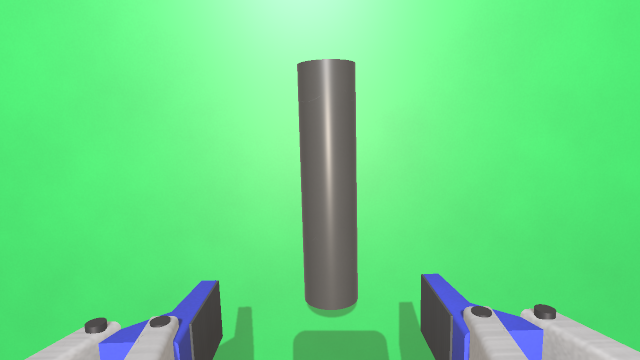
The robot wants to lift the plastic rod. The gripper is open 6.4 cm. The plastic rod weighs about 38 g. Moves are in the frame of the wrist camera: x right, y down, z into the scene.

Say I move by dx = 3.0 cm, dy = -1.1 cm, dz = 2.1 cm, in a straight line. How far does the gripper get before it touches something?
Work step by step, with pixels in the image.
Path of the gripper's tip: (321, 305) to (399, 258)
Height above the table: 5.4 cm to 3.3 cm
Nothing is in the way.
Answer: All the way

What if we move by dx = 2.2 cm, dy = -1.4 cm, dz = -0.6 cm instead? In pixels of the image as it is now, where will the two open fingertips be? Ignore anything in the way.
(289, 270) and (498, 263)

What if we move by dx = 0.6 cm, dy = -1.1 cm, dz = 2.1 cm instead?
(251, 261) and (421, 256)
